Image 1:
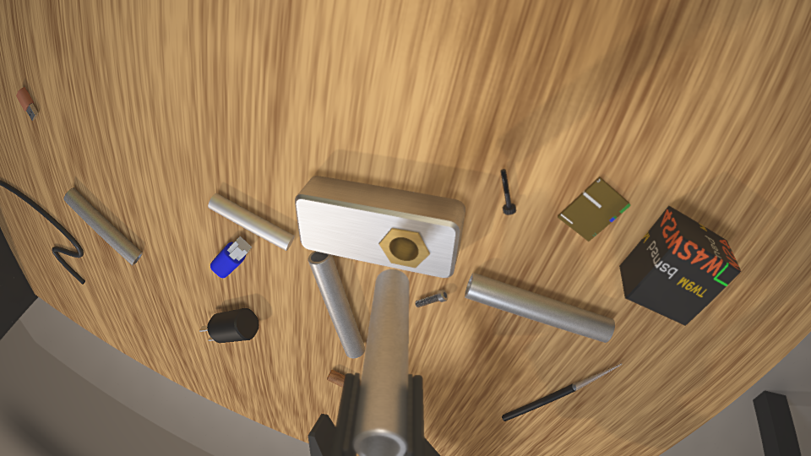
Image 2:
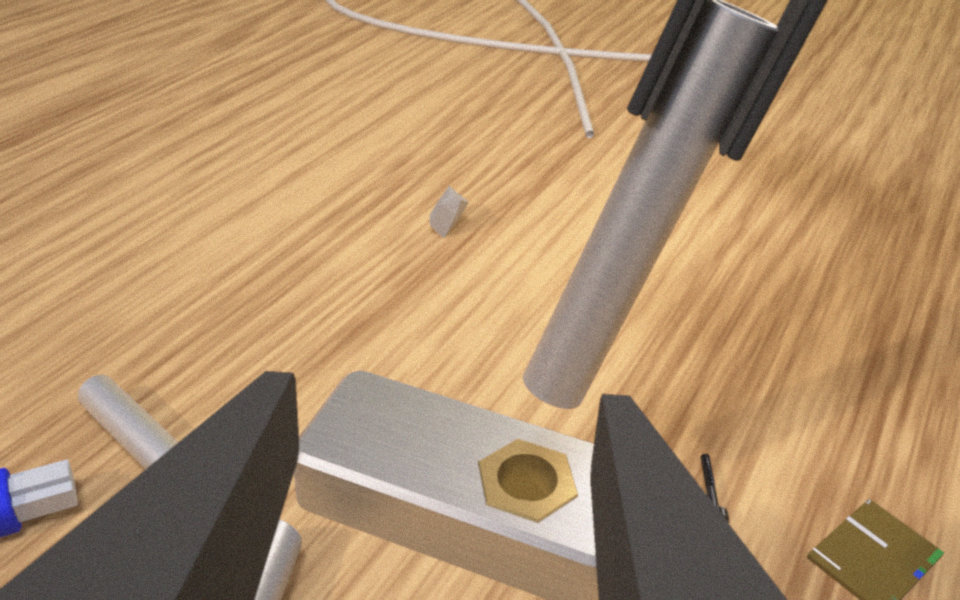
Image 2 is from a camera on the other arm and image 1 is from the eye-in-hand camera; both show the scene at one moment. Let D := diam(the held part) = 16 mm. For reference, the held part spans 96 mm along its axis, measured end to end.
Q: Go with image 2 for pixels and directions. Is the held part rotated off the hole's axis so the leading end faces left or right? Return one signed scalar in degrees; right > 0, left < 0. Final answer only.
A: -16
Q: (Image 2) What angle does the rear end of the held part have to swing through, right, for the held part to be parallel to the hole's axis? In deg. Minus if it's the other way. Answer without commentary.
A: -16
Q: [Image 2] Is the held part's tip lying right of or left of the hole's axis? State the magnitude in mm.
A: 3 mm right
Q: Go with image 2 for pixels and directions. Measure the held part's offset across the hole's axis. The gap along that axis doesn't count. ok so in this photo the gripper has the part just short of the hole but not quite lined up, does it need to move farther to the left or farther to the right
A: farther to the left
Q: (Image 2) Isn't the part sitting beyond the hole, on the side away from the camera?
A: Yes
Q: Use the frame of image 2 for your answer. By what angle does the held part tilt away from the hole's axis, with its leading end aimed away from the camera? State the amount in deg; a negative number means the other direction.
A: -13
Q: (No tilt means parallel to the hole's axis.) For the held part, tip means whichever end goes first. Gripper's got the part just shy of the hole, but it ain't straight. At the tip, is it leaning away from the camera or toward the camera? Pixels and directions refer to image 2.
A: Toward
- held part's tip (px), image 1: (392, 283)
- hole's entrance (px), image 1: (403, 249)
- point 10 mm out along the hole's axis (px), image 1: (398, 261)
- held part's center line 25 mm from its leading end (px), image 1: (390, 313)
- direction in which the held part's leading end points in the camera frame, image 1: [0.01, -0.39, 0.92]
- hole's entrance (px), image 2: (527, 477)
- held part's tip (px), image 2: (552, 388)
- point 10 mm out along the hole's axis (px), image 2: (531, 451)
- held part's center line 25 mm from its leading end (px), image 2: (594, 305)
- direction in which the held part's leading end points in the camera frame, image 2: [-0.36, 0.82, 0.45]
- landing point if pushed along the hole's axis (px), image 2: (540, 468)
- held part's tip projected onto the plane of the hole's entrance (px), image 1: (408, 244)
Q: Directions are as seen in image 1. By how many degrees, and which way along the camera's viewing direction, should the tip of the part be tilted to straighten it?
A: 18° toward the camera
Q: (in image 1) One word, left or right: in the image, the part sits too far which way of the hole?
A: right
